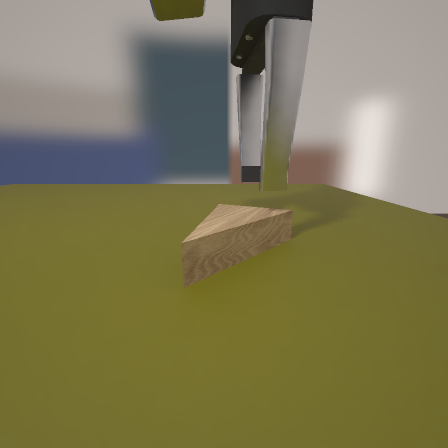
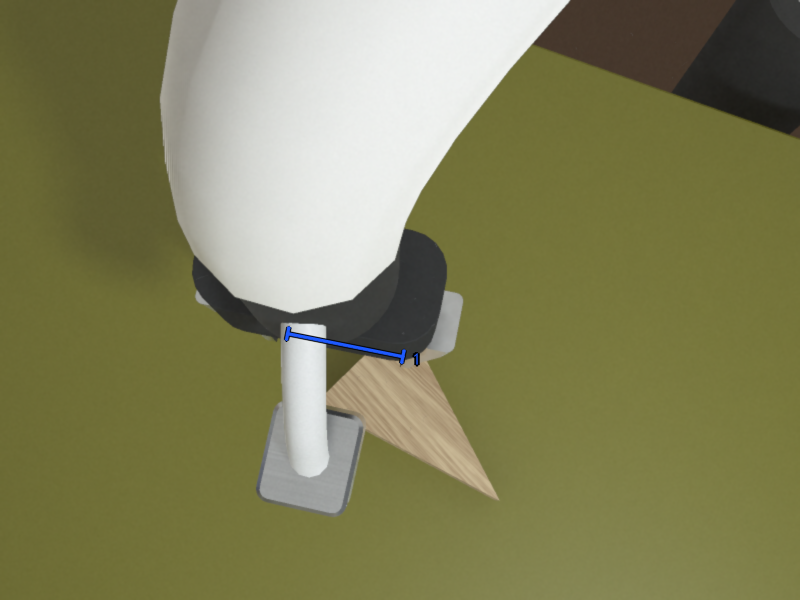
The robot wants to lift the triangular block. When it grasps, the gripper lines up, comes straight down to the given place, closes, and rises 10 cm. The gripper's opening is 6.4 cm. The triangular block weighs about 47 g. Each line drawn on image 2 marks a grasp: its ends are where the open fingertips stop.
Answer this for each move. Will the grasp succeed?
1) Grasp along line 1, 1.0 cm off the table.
No.
